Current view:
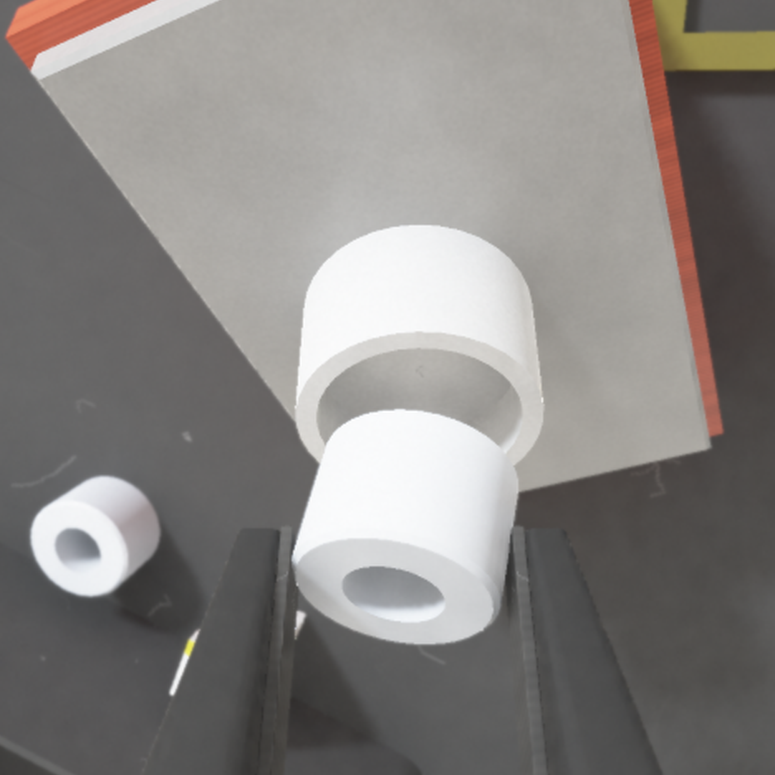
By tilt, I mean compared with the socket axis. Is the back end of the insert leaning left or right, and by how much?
Left, 11°
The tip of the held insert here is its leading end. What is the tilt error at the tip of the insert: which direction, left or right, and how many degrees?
Right, 11°
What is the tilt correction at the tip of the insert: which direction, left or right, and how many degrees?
Left, 11°
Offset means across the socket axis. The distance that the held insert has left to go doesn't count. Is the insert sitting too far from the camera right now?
No
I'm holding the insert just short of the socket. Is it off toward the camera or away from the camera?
It's off toward the camera.
